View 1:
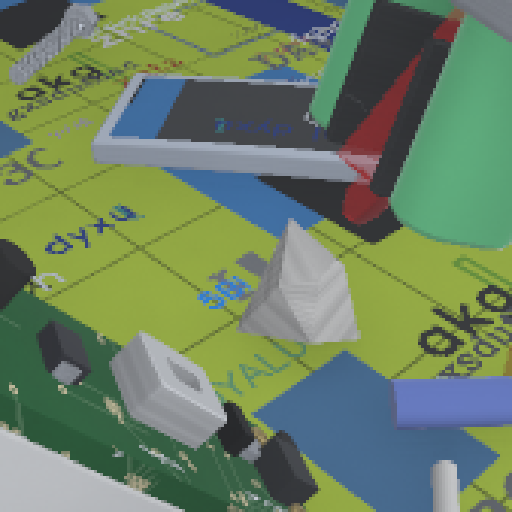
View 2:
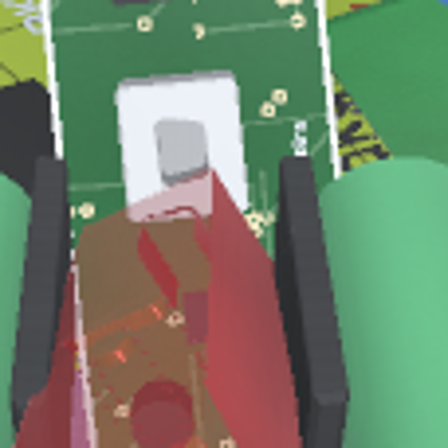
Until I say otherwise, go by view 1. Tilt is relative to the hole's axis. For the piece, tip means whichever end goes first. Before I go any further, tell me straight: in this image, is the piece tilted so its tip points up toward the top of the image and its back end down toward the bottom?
No
